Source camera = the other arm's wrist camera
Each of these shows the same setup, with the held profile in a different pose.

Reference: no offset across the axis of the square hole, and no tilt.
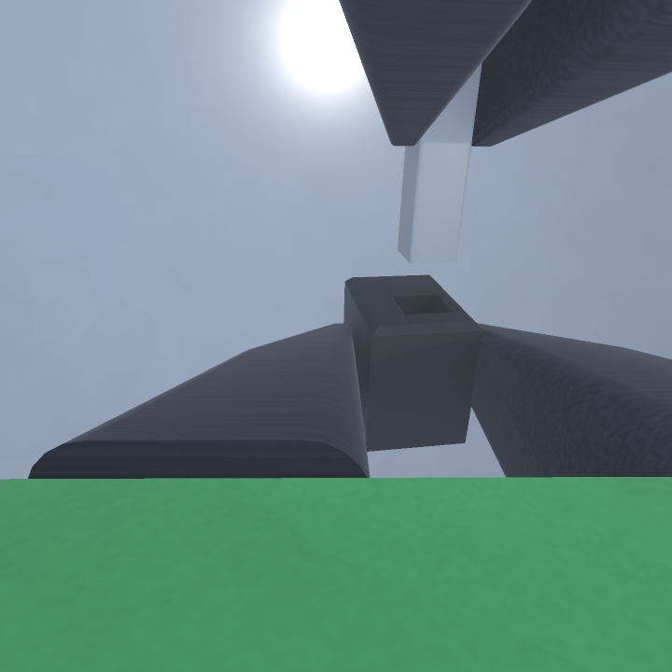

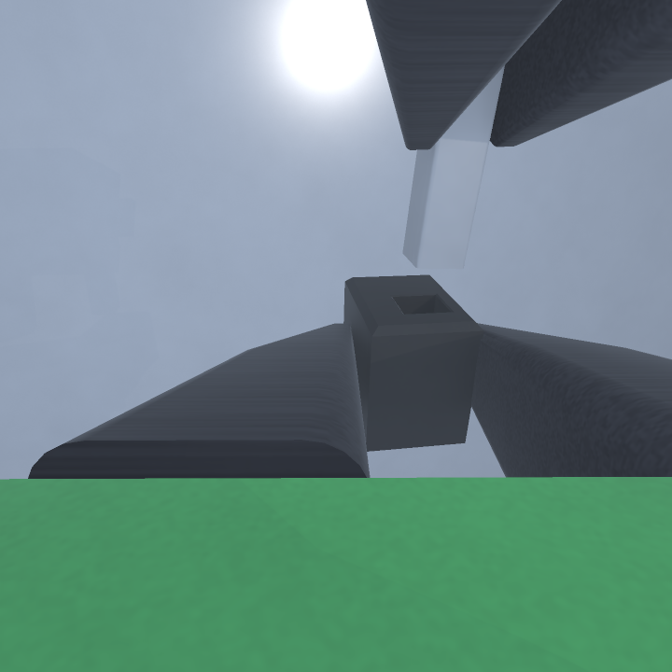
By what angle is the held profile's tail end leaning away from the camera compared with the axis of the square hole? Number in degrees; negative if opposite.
0

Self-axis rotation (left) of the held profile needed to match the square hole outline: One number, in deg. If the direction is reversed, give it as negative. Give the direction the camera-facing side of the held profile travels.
1

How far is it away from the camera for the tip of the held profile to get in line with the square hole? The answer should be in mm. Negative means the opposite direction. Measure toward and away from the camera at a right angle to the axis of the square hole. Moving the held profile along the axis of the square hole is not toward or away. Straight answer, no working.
3

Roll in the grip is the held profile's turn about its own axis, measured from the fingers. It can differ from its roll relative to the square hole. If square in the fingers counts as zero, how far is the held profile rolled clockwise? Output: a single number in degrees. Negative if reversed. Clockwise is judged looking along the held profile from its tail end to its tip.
0
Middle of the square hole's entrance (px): (421, 303)
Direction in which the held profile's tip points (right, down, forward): [-0.07, 0.89, 0.46]

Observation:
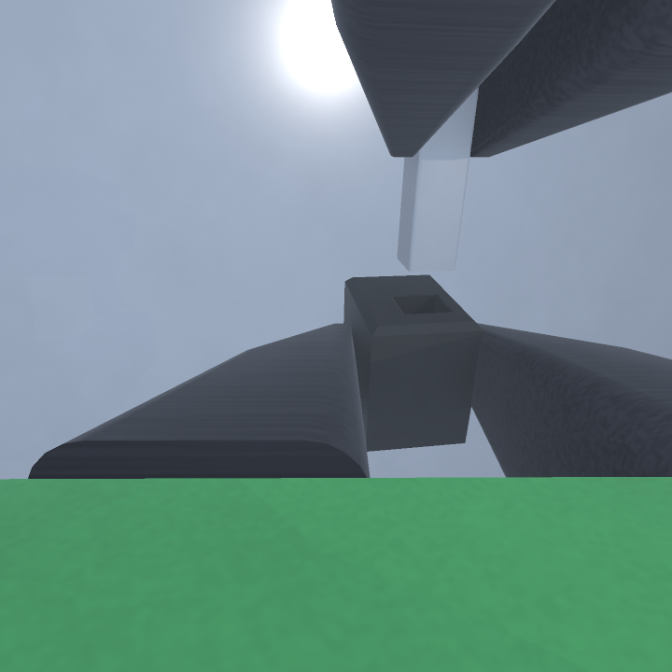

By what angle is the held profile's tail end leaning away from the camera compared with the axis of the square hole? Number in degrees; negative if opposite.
0

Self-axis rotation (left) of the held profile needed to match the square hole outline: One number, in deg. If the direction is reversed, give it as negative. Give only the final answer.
0

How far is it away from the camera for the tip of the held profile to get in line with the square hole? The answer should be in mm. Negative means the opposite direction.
0

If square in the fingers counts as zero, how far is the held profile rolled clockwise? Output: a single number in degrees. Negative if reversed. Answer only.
0
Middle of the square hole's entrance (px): (421, 303)
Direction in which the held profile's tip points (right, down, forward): [-0.02, 0.90, 0.44]
